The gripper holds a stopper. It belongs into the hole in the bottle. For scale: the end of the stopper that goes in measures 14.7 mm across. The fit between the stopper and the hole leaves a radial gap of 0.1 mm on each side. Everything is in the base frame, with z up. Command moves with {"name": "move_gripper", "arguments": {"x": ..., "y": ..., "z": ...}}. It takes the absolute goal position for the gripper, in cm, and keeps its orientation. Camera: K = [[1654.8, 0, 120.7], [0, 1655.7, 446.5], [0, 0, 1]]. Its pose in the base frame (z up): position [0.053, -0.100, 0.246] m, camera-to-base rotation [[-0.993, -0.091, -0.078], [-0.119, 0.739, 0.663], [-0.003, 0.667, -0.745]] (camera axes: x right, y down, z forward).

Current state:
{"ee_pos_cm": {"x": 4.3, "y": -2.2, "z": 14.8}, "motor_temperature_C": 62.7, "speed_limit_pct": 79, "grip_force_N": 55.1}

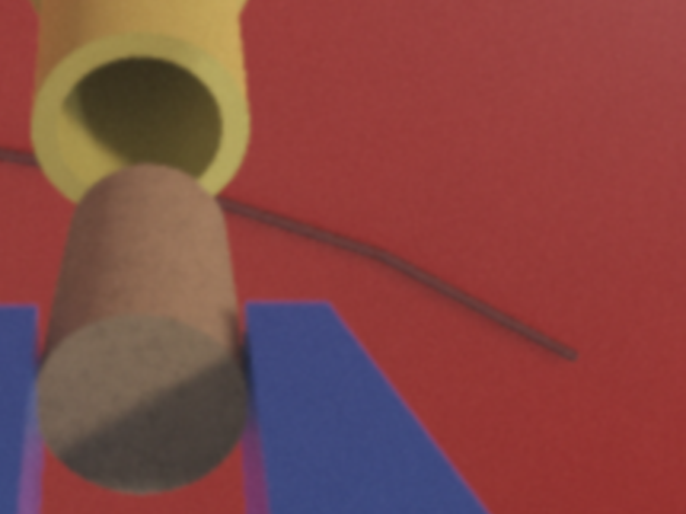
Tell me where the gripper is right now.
{"x": 4.3, "y": -2.2, "z": 14.8}
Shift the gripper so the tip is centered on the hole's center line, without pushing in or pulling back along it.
{"name": "move_gripper", "arguments": {"x": 4.4, "y": -2.5, "z": 14.8}}
